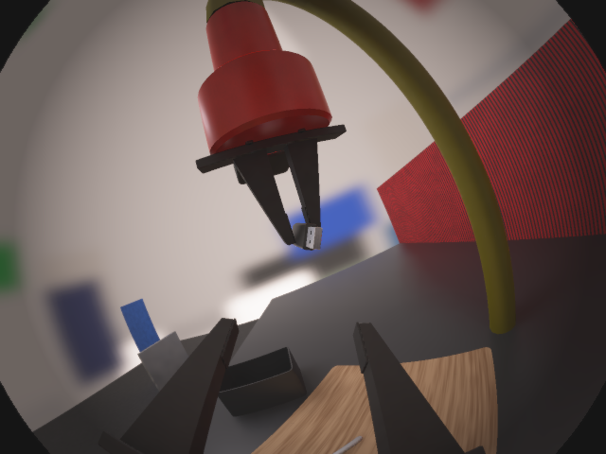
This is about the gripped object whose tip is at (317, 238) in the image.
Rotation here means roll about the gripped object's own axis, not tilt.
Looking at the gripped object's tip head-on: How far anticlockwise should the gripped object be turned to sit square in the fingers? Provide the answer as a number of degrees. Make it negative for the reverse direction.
+26
